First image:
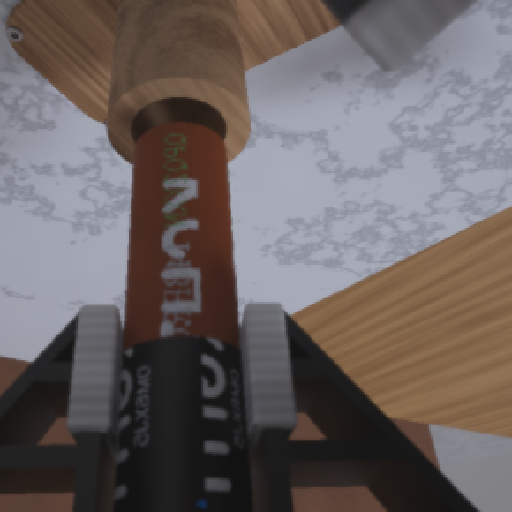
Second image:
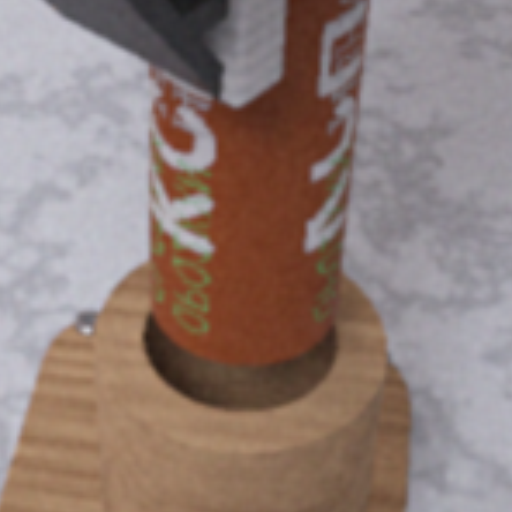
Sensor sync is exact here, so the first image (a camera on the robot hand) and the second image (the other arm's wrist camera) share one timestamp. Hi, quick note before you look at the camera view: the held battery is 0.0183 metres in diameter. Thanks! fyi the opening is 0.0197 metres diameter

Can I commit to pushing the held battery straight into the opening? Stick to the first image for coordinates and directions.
Yes. It's lined up and straight, so slide it straight in.

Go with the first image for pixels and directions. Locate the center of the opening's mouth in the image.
[178, 132]

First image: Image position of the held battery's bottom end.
[180, 152]

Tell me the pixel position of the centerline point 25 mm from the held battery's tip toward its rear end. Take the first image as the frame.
[181, 264]

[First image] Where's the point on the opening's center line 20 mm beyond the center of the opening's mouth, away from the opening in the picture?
[179, 212]

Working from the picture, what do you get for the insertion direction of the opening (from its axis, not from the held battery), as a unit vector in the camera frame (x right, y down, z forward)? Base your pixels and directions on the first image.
[-0.02, -0.80, 0.59]

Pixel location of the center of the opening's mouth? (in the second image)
[239, 337]

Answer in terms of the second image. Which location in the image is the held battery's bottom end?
[243, 298]

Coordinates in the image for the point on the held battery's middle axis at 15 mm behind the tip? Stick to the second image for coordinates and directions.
[248, 182]

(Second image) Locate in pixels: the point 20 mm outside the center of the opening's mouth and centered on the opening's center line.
[246, 187]

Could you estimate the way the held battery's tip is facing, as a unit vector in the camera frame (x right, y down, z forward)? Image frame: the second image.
[0.04, 0.78, 0.63]

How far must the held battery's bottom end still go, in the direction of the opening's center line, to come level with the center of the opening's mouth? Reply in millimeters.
6 mm

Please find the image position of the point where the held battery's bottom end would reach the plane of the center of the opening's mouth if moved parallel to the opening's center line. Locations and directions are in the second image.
[241, 340]

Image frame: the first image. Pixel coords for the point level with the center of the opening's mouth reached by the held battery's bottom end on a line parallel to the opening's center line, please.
[180, 130]

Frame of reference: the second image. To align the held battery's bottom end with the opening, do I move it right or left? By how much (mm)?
0 mm
